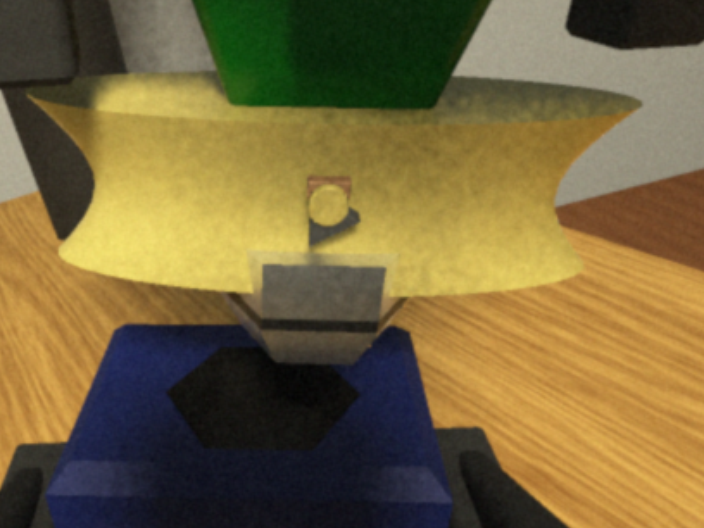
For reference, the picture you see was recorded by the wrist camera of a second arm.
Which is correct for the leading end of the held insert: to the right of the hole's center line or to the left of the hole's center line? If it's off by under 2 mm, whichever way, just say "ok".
right
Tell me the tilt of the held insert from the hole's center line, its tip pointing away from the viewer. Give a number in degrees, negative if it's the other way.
+2
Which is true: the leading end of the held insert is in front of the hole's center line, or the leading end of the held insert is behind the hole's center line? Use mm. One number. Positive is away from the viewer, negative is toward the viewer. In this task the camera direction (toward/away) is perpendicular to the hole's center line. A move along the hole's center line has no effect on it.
-2.5
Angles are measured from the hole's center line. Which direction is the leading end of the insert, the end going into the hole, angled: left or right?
left
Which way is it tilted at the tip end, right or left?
left
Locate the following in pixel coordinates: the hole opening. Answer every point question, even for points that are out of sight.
(262, 393)
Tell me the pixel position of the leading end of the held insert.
(312, 327)
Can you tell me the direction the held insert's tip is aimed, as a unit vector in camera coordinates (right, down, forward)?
[-0.01, 0.76, 0.64]
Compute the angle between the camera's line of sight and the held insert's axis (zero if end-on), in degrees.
57°
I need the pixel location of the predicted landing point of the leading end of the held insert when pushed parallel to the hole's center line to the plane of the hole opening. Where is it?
(310, 408)
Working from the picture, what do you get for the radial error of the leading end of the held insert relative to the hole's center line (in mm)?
5.2 mm
